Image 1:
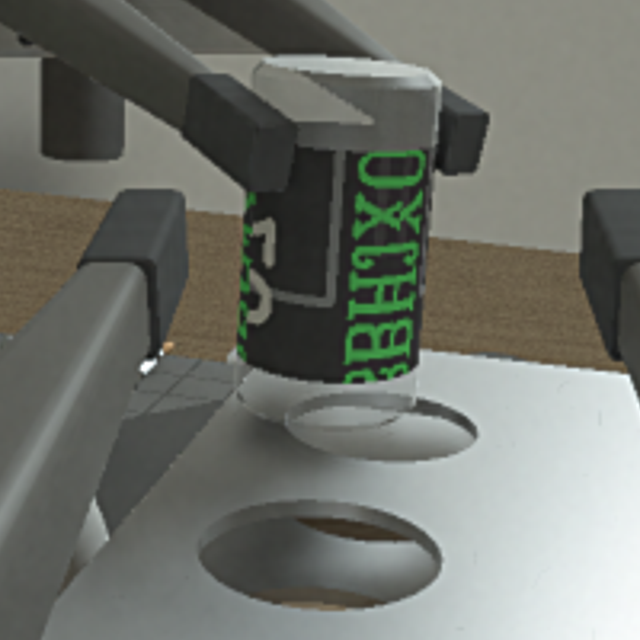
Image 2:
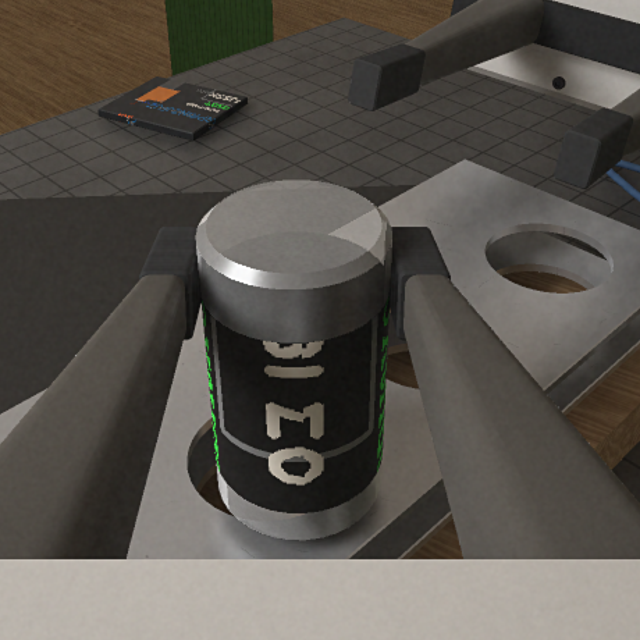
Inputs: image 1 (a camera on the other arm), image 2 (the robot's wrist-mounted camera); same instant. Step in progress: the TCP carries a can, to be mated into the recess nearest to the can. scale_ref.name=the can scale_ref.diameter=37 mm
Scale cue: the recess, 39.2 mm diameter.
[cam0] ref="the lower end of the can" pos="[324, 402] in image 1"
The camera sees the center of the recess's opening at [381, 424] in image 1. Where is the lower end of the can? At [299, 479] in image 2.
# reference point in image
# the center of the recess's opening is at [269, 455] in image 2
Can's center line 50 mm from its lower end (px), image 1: [341, 160]
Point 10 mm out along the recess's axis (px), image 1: [385, 377]
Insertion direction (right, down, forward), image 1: [-0.07, 0.98, 0.19]
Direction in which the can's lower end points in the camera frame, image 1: [-0.07, 0.98, 0.19]
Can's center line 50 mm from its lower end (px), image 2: [295, 303]
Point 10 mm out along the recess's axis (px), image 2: [267, 424]
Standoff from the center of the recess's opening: 2.6 mm
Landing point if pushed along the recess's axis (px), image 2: [299, 487]
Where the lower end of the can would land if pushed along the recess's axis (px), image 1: [323, 414]
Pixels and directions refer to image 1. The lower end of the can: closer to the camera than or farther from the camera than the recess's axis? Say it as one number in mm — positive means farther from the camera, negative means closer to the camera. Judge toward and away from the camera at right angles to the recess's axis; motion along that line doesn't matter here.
+3.6
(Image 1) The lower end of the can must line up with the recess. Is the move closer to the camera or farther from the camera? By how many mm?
Closer, 3.6 mm
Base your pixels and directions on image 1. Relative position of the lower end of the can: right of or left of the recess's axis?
Left
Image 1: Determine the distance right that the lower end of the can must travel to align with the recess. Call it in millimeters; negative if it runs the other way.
+11.8
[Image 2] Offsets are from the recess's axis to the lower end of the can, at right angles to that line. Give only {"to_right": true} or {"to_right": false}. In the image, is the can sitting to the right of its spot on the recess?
{"to_right": true}
